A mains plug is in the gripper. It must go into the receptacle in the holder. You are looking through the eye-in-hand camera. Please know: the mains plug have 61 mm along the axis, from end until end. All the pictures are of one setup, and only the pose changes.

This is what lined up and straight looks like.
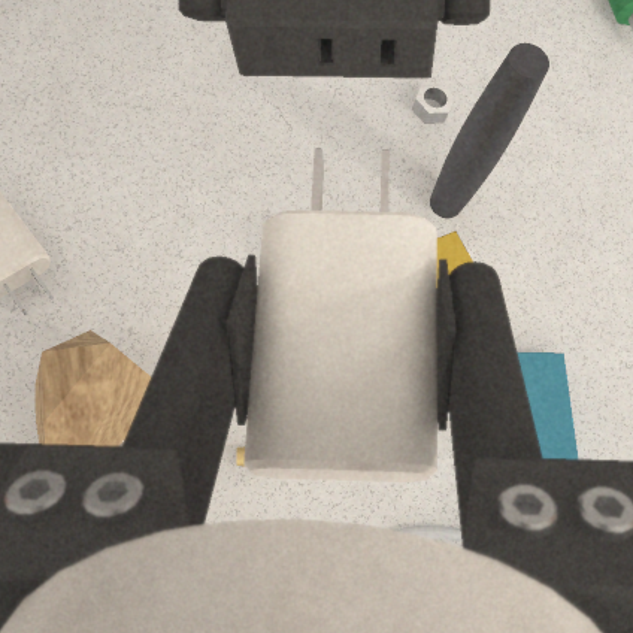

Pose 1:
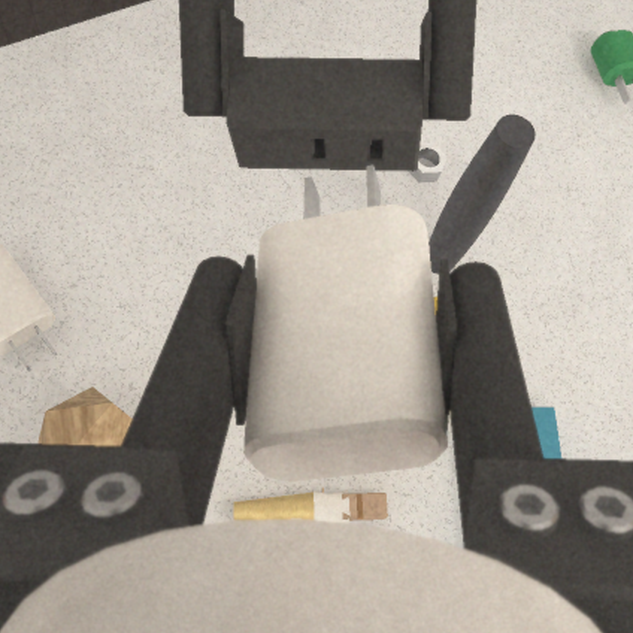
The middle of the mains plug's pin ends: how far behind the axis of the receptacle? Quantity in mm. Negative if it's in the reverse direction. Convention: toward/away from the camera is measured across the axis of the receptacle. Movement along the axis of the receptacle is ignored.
-8
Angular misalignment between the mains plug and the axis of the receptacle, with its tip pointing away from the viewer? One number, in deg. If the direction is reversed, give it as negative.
13.8
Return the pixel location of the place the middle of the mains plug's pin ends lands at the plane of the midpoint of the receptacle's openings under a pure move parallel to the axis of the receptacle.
(345, 128)
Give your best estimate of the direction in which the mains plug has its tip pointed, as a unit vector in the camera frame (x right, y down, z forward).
[-0.02, -0.81, 0.58]
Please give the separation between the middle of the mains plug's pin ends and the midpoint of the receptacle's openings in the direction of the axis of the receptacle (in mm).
13 mm

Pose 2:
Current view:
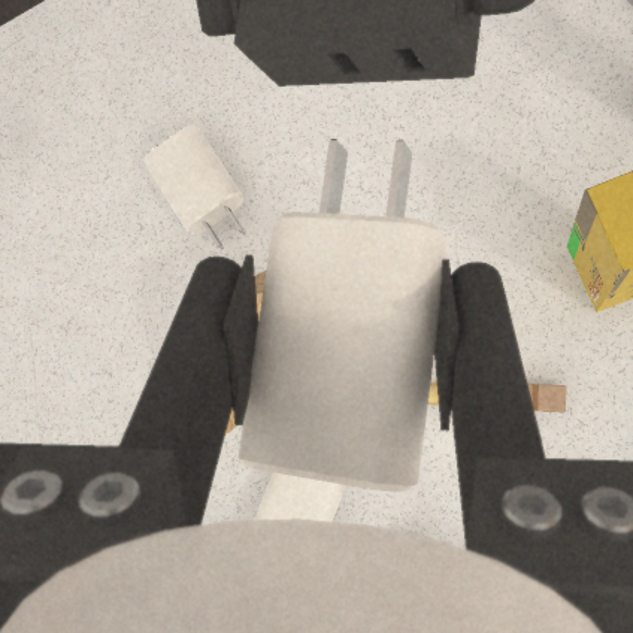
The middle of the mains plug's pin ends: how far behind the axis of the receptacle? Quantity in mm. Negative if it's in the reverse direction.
4
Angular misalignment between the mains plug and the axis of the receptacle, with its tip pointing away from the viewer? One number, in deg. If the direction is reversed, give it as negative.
0.0
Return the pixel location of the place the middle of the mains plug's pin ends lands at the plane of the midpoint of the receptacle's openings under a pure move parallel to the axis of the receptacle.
(381, 72)
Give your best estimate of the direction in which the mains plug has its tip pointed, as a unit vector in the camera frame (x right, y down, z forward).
[0.13, -0.98, 0.12]
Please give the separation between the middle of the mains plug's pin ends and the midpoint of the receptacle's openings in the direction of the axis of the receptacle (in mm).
14 mm

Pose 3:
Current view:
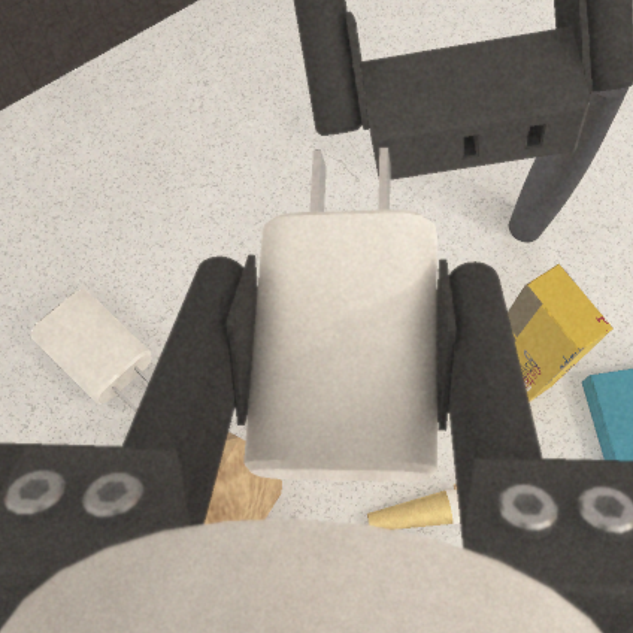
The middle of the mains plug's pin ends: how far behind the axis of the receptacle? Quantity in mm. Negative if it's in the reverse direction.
-7
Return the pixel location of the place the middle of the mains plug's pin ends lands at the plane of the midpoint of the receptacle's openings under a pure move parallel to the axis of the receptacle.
(351, 151)
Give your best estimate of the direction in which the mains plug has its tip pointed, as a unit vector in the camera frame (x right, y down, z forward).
[0.03, -0.94, 0.33]
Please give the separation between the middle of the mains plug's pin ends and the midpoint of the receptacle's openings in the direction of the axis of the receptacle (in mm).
1 mm

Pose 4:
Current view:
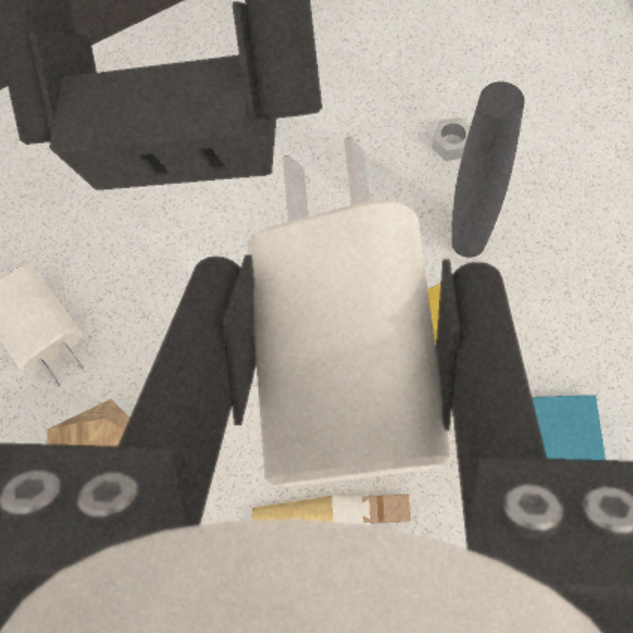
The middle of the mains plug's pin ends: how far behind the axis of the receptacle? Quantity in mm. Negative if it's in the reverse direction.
-14
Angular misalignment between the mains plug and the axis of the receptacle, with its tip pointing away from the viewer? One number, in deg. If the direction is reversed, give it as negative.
-3.0
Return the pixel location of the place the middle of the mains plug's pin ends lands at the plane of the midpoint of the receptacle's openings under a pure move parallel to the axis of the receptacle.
(323, 141)
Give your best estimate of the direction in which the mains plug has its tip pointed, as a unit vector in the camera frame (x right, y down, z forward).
[-0.11, -0.96, 0.26]
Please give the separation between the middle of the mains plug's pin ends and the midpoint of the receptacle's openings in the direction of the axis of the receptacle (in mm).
2 mm

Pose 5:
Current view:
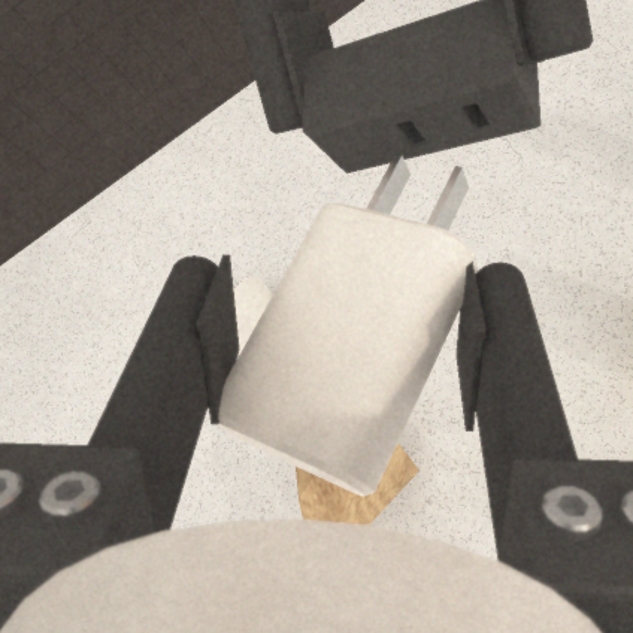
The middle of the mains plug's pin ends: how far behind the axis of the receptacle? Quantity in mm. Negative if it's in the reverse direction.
7
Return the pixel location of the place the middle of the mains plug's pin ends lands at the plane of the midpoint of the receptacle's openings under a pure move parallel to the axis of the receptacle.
(432, 146)
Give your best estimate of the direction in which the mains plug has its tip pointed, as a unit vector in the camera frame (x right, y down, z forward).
[0.44, -0.85, 0.28]
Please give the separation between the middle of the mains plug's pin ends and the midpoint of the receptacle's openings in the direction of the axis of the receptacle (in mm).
5 mm
